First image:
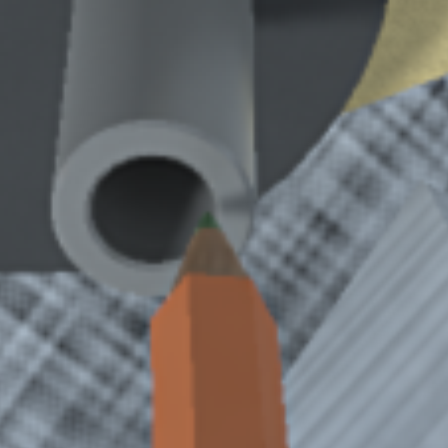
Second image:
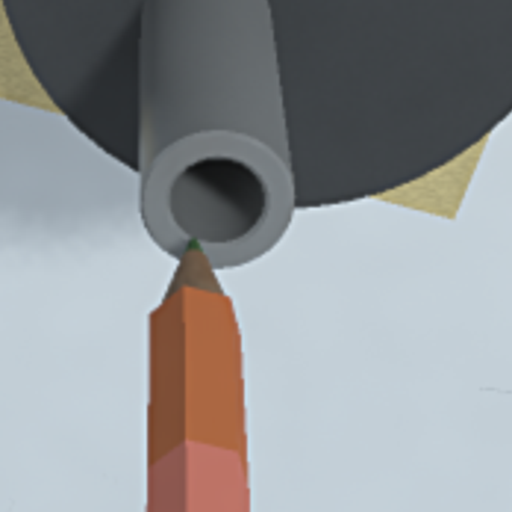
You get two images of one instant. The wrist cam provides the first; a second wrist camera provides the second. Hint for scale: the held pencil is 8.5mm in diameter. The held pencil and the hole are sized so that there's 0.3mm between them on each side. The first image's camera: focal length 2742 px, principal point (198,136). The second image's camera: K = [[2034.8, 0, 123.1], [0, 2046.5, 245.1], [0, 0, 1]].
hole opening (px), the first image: (153,212)
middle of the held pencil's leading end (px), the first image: (207,217)
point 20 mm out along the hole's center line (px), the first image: (145,371)
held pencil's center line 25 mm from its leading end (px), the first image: (219,416)
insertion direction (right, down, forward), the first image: [0.01, -0.49, 0.87]
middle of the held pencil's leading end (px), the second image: (193,241)
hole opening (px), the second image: (217,203)
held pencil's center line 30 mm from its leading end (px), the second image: (197,434)
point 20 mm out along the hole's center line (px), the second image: (223,313)
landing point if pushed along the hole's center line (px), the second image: (193,233)
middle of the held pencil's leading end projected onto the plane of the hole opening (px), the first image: (208,207)
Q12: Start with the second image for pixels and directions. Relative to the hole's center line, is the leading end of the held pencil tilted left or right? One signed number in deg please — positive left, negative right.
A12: -1
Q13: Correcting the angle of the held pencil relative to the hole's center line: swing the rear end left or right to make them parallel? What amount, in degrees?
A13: right, 1°
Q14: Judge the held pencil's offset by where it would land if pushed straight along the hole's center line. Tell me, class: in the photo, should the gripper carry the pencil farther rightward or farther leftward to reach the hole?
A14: It should carry it farther rightward.
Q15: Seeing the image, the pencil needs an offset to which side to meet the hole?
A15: The right
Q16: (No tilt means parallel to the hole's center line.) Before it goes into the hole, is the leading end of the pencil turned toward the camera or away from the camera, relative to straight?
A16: toward
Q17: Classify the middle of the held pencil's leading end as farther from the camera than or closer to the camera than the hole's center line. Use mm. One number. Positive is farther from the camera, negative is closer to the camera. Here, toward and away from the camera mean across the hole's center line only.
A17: 3.2
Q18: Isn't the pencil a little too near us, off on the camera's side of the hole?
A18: No
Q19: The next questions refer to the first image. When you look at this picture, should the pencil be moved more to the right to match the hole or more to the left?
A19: left
